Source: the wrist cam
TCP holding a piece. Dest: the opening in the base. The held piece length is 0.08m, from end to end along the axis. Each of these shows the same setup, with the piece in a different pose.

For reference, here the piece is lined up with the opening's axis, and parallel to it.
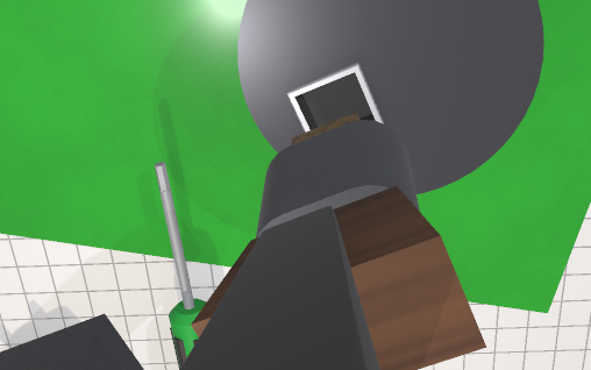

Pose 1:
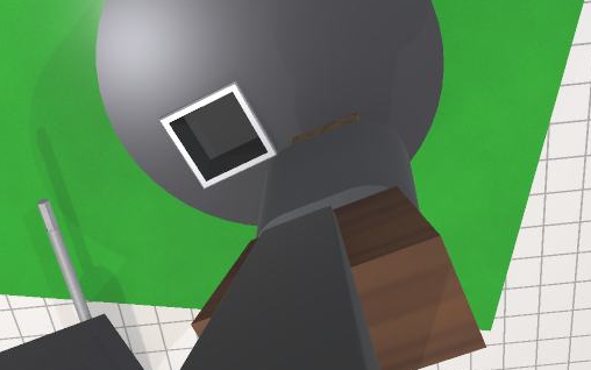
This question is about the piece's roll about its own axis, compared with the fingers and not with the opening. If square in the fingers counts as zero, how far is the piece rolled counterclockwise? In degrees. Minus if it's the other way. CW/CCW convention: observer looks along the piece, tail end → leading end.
0
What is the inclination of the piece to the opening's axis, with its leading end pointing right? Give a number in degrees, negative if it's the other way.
2
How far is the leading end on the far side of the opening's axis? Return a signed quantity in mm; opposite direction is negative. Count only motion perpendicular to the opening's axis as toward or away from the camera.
2.5
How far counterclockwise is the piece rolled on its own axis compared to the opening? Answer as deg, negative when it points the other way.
-3
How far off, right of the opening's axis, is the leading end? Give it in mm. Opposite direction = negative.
31.7
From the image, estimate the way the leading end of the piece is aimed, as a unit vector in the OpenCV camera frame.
[0.00, -0.52, 0.85]

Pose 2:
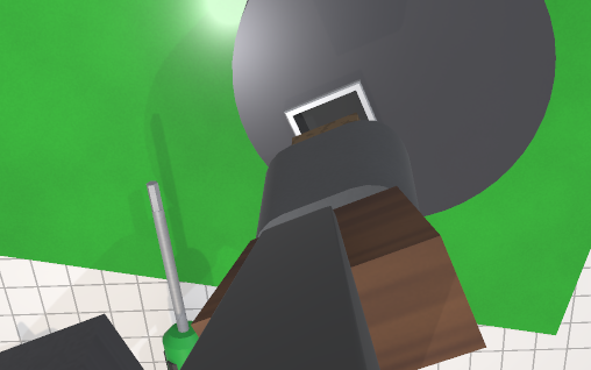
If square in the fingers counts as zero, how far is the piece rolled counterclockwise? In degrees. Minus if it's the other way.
0
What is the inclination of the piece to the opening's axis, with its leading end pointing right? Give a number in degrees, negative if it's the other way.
0
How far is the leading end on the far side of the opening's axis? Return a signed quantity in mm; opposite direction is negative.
-0.1
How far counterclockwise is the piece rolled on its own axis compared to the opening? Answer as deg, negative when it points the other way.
0
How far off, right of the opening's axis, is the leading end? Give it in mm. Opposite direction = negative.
0.0
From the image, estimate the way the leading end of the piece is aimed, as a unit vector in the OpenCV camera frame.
[0.00, -0.52, 0.85]

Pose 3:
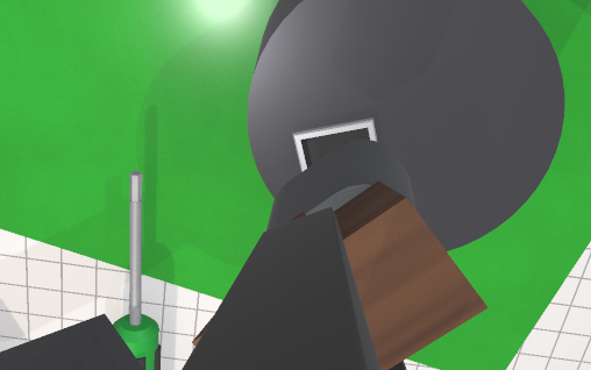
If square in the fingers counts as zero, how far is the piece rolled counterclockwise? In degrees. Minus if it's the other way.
13
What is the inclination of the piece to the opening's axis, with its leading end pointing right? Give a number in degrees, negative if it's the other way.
1
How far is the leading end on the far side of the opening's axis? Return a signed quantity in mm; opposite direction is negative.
0.4
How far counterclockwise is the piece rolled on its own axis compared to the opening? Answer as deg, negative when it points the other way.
26
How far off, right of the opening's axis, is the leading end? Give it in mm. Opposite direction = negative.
0.1
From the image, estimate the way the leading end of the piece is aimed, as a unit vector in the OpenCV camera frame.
[0.02, -0.39, 0.92]
